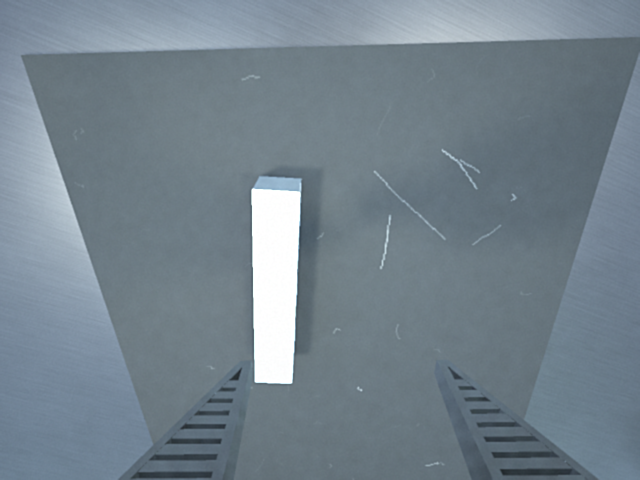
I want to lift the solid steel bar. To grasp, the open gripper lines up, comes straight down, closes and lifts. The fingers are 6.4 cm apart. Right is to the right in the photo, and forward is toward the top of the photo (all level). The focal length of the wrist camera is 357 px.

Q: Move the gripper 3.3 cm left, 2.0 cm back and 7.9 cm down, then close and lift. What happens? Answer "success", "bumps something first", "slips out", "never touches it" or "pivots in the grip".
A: success
